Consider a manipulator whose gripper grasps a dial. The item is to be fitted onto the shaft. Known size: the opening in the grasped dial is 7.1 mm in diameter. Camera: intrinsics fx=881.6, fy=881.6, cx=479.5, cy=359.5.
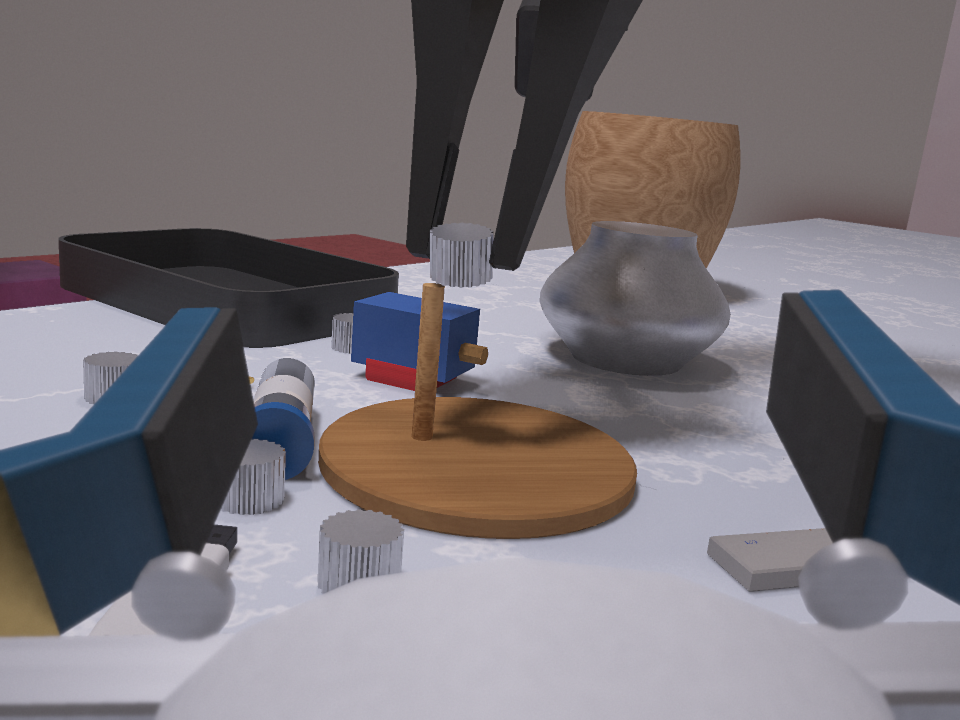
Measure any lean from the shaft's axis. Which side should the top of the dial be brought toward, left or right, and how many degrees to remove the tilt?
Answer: Right, 4°
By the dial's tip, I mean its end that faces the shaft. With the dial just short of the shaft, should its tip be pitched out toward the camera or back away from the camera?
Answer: Out toward the camera
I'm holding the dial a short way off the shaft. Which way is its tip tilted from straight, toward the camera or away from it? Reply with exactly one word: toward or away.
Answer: away
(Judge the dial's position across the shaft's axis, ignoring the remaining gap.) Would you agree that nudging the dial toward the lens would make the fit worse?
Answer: No
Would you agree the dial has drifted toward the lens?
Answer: No
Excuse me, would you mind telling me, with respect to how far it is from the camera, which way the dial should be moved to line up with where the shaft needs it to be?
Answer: Nearer the camera
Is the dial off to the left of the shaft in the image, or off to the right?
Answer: It's off to the right.
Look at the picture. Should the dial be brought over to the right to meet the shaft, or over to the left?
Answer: left
